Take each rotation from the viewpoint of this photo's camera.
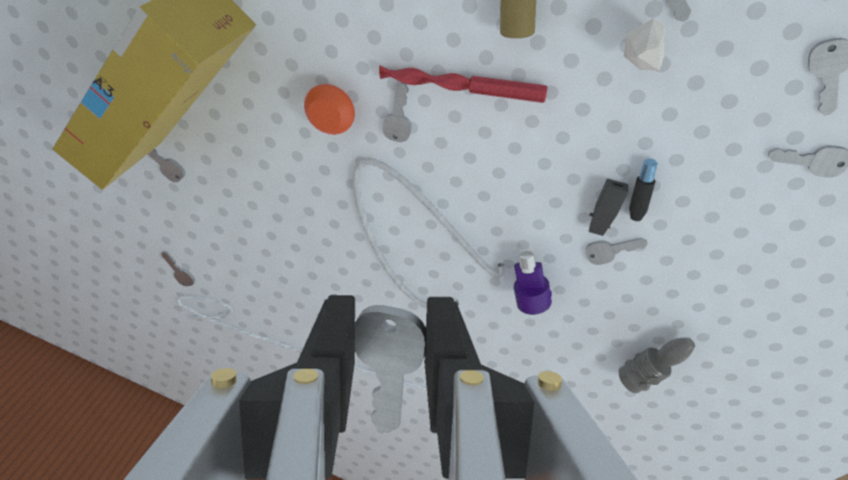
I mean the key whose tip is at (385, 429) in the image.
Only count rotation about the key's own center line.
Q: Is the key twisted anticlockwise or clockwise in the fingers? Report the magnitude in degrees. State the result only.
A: 16° clockwise
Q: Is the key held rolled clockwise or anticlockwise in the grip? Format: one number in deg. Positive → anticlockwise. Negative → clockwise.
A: -16
